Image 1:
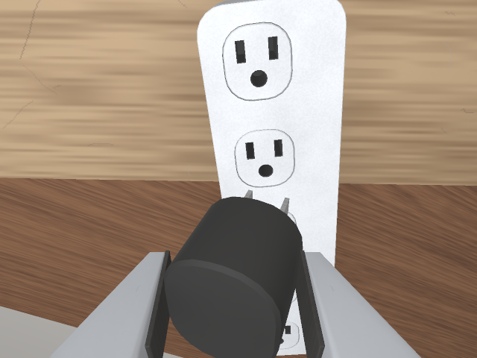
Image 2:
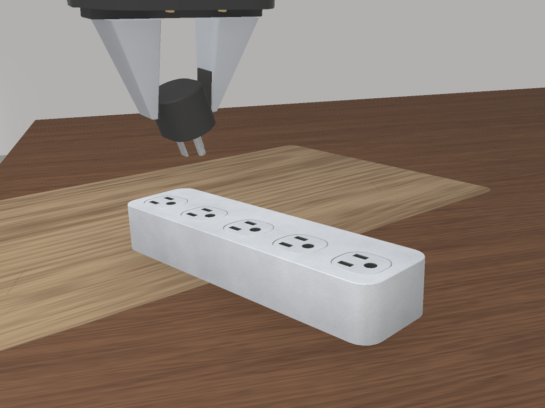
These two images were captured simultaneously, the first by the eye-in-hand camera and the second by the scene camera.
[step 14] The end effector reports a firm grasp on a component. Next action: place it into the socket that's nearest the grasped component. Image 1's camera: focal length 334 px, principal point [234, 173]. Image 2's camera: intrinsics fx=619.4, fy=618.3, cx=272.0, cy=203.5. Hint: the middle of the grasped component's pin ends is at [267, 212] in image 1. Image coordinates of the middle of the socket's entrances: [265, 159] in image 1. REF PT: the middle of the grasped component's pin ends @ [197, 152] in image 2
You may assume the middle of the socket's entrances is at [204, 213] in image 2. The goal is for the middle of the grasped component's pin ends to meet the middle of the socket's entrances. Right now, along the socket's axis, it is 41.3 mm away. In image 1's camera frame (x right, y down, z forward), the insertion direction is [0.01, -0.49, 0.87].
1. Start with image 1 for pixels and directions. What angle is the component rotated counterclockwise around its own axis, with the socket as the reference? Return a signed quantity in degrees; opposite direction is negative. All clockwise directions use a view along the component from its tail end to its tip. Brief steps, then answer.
Across its tip, its midline runs from [248, 208] to [287, 217]
Matched to the socket, that would run from [248, 209] to [287, 215]
So it's rolled about 6° clockwise
So: -6

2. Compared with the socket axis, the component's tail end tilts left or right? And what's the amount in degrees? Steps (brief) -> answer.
Tip at [267, 212]
30 mm back along its center line: [238, 277]
If it were straight, that would be at [275, 278]
The difference has a component of 37.8 px left
At about 3.64 px/mm, that's 37.8 / 3.64 = 10.4 mm
Its tail end leans asin(10.4 / 30) = 20° that way, so its tip points right
So: 20 degrees left

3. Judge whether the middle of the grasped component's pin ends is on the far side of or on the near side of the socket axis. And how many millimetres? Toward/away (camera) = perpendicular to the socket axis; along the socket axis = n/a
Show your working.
Image 1: tip at [267, 212], socket at [265, 159]
Image 2: tip at [197, 152], socket at [204, 213]
Let g be the gap along the axis, d the offset away from image 1's camera, and s the offset to the right in image 1
s ≈ -1.7 mm
In image 1 it looks 18.4 mm out along the axis: 0.46 g + 0.89 d + 0.01 s = 18.4
In image 2 it looks 39.2 mm out along the axis: 0.95 g - 0.23 d + 0.2 s = 39.2
Solving: g = 41.4 mm, d = -0.7 mm
So: 0.7 mm to the near side

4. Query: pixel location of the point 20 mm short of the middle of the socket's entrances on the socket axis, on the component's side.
[268, 182]

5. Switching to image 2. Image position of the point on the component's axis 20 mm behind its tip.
[187, 124]

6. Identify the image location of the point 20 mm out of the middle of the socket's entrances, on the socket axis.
[202, 184]

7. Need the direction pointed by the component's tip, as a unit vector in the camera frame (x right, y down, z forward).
[0.26, 0.81, 0.52]

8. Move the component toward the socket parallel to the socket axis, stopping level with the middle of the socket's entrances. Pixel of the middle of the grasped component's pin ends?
[201, 214]

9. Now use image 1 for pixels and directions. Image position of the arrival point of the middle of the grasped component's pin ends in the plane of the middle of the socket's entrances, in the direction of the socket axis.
[261, 158]

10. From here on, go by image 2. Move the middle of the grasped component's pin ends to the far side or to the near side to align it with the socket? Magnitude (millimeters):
0.5 mm to the far side
